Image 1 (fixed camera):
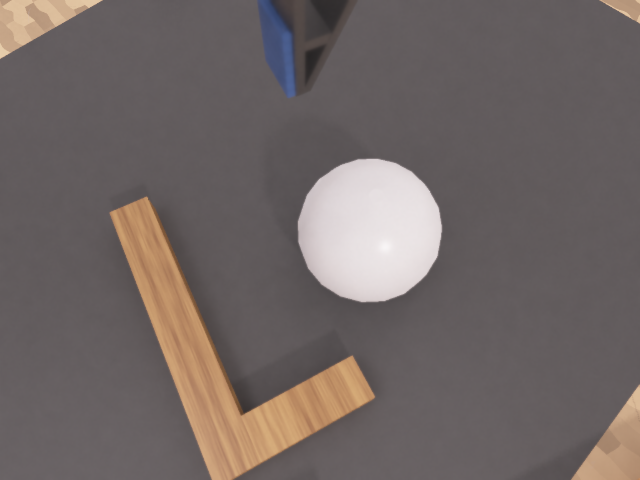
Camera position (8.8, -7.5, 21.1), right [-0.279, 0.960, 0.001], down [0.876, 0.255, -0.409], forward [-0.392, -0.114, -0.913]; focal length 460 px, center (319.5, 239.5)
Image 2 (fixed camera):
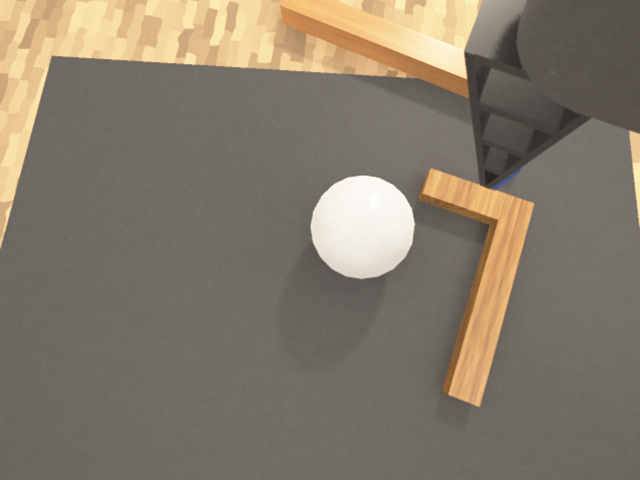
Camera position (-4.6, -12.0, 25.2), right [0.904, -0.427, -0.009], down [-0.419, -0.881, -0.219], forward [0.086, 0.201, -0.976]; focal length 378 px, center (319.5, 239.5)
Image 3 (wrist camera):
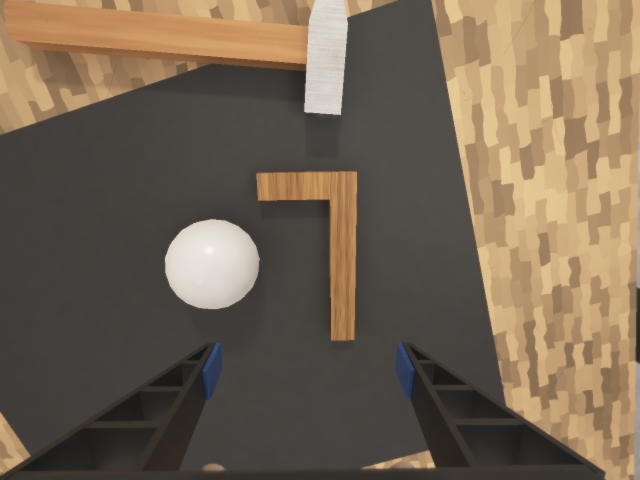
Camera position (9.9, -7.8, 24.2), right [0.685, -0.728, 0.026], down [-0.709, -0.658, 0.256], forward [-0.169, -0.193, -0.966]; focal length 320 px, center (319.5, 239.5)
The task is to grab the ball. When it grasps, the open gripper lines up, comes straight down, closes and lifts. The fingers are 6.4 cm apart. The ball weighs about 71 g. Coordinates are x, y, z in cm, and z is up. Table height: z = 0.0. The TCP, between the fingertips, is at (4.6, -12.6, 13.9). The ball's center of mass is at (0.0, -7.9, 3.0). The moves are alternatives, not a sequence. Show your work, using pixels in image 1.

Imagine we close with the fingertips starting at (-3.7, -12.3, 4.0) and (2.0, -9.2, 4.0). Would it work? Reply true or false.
Open fingertips: (295, 128) and (326, 255)
Their height above the table: 4.0 cm
Way in: a finger hits the ball at (340, 240).
Answer: false

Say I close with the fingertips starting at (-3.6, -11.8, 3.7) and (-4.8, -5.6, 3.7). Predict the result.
Open fingertips: (304, 136) and (444, 147)
Their height above the table: 3.7 cm
Way in: clear.
Between the pads: nothing. They close 0.7 cm to the side of it.
Answer: The fingers miss it, and close on air.
